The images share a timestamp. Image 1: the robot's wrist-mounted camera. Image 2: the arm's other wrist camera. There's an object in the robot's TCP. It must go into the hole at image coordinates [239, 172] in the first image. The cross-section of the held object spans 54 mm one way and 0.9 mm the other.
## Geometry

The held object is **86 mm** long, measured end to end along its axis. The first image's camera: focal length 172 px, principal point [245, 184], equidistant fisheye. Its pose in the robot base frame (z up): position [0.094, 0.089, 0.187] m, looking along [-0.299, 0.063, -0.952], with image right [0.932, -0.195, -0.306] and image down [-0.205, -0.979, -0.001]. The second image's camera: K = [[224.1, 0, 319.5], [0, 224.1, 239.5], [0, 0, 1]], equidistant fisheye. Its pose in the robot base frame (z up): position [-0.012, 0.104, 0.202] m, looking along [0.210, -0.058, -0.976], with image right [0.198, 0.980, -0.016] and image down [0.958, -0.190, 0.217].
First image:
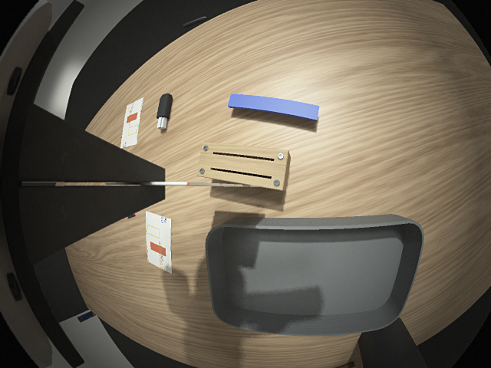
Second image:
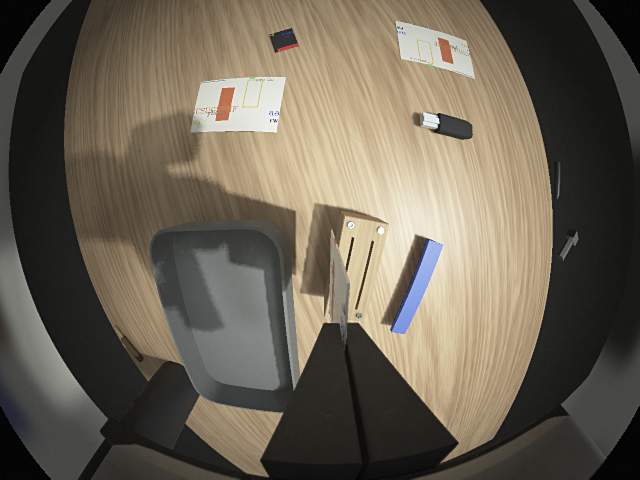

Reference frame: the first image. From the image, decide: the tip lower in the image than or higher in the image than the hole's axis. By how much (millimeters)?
11 mm lower
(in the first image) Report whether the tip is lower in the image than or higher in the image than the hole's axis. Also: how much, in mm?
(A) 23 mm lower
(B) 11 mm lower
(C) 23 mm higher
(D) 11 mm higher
B
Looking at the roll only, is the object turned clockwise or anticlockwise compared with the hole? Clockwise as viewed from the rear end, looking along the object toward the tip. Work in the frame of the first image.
anticlockwise
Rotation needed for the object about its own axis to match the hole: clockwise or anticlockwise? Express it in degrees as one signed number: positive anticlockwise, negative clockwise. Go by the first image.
-9
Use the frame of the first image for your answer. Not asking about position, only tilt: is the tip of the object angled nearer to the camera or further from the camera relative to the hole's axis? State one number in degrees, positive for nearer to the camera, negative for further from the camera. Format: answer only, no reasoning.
0
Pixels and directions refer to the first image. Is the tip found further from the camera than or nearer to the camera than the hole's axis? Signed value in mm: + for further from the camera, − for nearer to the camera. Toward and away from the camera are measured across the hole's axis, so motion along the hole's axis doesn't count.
6
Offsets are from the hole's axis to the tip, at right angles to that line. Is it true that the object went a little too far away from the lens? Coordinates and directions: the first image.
Yes
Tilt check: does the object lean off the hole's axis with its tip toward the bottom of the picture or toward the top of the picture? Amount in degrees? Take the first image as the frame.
1° down
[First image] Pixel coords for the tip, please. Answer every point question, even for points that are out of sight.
[226, 185]
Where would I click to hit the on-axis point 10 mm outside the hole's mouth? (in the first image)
[234, 171]
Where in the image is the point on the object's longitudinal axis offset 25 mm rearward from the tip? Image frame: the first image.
[211, 185]
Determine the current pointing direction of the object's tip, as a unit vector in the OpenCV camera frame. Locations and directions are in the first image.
[0.31, 0.02, 0.95]
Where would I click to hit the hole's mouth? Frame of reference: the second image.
[345, 274]
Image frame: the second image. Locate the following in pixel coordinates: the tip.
[330, 269]
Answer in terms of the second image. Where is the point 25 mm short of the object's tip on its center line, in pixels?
[332, 284]
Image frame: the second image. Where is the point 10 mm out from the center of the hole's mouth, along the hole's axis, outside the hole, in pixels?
[346, 279]
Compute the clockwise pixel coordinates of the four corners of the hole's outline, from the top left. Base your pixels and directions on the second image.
[351, 237], [354, 238], [339, 307], [336, 306]
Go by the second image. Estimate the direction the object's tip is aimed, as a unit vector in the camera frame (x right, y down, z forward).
[0.00, -0.21, 0.98]
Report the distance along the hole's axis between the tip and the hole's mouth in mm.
9 mm
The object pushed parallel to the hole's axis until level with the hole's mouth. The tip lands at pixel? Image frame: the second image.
[330, 265]
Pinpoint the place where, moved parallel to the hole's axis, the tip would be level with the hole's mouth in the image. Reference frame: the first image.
[231, 185]
